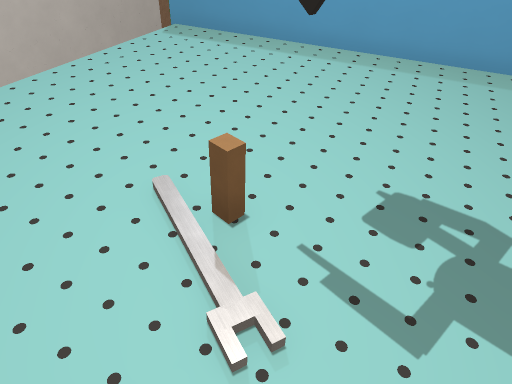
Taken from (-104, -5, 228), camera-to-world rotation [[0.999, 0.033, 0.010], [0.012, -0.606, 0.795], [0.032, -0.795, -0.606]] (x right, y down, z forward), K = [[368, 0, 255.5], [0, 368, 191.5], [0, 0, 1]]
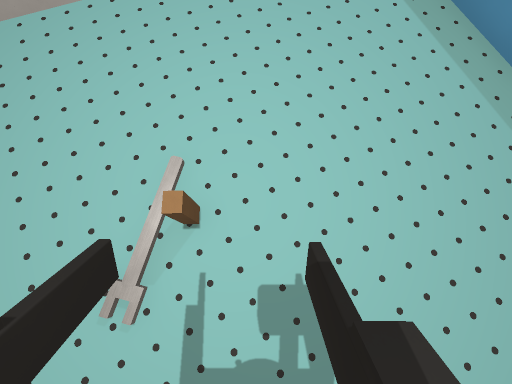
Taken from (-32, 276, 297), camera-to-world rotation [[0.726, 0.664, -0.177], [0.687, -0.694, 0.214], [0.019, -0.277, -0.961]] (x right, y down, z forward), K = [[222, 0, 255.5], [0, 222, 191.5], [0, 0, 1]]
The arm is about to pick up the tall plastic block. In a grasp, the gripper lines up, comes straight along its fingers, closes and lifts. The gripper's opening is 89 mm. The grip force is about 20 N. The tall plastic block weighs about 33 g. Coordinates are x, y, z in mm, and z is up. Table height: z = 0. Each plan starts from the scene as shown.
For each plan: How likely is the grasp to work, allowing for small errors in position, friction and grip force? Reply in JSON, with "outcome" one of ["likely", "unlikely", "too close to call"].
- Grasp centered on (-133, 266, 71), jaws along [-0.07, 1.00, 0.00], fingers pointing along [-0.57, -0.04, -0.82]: {"outcome": "likely"}
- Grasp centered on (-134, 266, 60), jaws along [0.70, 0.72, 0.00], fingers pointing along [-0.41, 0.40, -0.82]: {"outcome": "likely"}
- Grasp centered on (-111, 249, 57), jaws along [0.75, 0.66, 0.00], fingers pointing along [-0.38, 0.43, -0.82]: {"outcome": "too close to call"}
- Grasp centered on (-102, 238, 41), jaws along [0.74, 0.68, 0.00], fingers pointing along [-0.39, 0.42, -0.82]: {"outcome": "unlikely"}
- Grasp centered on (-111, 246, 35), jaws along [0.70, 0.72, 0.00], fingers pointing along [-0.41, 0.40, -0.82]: {"outcome": "unlikely"}
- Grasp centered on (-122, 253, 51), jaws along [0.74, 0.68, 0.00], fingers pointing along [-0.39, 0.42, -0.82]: {"outcome": "likely"}
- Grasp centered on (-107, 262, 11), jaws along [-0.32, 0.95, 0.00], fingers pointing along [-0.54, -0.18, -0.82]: {"outcome": "unlikely"}
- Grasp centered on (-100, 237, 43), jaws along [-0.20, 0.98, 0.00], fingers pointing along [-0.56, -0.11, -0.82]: {"outcome": "unlikely"}
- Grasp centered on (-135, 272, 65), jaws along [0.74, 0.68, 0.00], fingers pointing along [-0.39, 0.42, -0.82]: {"outcome": "likely"}
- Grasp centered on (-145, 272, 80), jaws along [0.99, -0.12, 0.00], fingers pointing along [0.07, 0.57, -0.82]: {"outcome": "unlikely"}
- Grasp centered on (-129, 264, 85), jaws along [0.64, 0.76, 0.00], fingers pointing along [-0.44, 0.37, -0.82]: {"outcome": "unlikely"}
